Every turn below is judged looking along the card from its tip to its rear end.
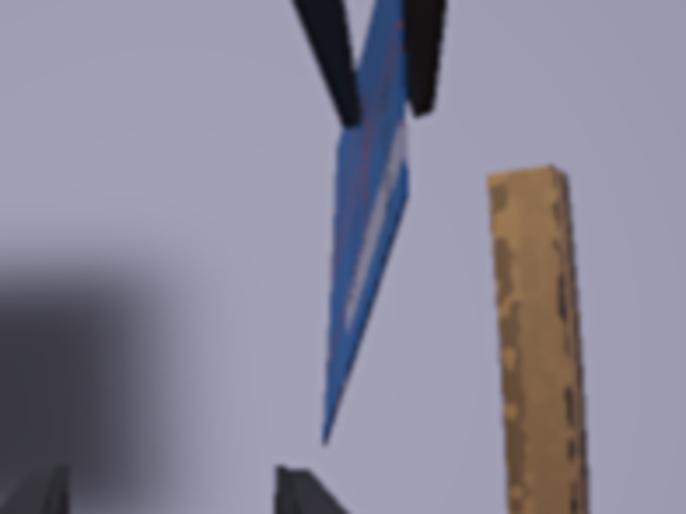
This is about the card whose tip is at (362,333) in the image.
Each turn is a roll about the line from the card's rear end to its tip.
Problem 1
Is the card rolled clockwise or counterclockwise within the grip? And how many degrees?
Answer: 19.1° clockwise
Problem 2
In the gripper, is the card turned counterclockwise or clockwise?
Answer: clockwise
